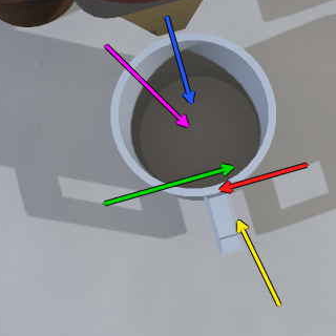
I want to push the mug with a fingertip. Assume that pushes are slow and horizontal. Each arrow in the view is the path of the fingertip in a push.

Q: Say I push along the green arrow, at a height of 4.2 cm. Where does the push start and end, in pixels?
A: From [105, 203] to [231, 167]

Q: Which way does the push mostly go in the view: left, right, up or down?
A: right

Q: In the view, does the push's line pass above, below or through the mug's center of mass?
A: Below it

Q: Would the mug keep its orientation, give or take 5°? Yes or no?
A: No
